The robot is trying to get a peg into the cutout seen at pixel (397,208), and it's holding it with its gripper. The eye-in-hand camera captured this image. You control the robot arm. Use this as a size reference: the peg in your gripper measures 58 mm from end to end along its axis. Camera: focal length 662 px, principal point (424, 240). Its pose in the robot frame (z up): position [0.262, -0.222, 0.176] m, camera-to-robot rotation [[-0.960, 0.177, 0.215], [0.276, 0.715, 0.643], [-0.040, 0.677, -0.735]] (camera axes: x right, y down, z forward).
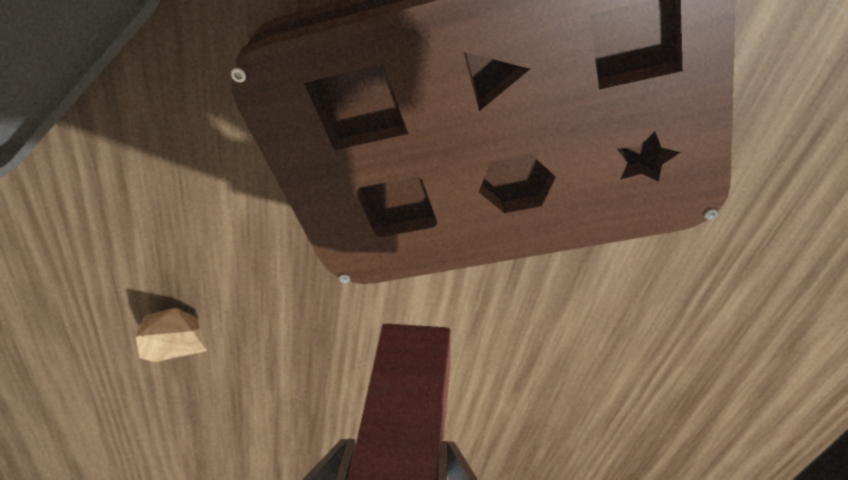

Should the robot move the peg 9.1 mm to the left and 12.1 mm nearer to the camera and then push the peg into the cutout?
Not yet. Swing the peg's rear end 4° to the right and 5° further from the camera, pivoting on its tip. Roll it 15° anticlockwise, as seen from its rear end. Then make that move, and slide it straight in.

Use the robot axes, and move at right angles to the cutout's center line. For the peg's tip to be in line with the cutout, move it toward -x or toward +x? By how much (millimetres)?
4.3 mm +x

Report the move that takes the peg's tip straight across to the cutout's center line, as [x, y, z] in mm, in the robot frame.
[4.3, -14.5, 0.0]

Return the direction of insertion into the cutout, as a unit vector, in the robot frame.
[0.00, 0.00, -1.00]

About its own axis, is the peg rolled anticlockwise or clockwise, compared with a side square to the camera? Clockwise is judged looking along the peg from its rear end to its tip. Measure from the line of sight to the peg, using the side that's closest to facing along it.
anticlockwise

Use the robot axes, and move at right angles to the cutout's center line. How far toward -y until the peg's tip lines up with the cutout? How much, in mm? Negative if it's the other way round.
+14.5
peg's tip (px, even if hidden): (417, 347)
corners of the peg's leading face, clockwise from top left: (384, 323), (448, 327), (447, 370), (387, 366)
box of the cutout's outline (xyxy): [354, 174, 439, 238]
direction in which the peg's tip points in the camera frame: [0.11, -0.60, 0.79]
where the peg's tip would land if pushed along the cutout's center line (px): (423, 238)
